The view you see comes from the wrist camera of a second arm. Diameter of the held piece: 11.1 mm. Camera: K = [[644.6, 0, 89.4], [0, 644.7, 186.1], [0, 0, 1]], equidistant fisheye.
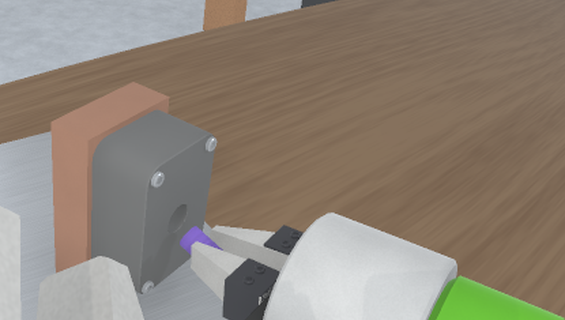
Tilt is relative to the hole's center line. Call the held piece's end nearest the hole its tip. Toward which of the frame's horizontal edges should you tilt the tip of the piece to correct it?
Toward the bottom edge

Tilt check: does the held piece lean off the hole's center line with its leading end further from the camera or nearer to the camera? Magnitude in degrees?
11° nearer

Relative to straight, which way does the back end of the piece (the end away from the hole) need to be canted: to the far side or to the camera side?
Camera side

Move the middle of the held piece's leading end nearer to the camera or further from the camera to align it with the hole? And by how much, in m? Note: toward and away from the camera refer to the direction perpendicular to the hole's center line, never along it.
0.0037 m nearer

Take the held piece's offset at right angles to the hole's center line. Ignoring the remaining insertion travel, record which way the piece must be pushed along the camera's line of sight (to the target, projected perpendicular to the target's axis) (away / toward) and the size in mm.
Toward, 3.7 mm
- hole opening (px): [178, 218]
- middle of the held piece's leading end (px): [188, 235]
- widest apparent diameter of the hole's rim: 31 px
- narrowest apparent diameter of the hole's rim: 13 px
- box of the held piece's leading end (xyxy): [179, 225, 196, 244]
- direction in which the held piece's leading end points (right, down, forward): [-0.68, -0.63, 0.38]
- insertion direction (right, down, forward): [-0.72, -0.41, 0.56]
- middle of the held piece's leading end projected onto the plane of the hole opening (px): [176, 229]
